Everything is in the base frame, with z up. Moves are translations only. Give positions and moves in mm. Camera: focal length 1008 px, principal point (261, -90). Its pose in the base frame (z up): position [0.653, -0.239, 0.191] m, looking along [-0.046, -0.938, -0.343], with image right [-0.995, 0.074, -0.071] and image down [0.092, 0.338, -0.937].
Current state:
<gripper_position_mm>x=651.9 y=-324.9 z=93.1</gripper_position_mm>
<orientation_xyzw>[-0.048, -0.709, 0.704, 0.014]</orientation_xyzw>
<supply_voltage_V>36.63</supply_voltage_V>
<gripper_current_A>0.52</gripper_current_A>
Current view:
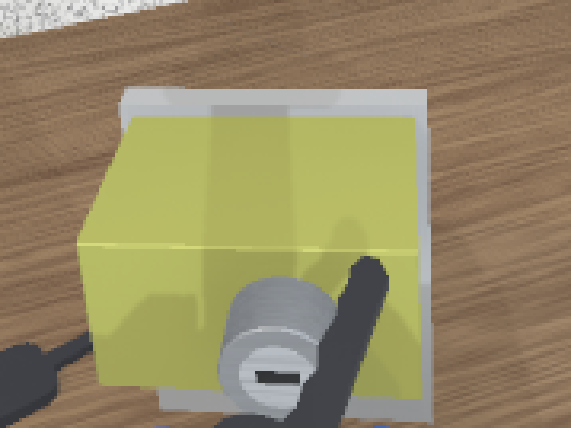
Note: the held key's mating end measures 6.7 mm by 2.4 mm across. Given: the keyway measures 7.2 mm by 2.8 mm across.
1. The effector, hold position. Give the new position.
x=651.9 y=-324.9 z=93.1
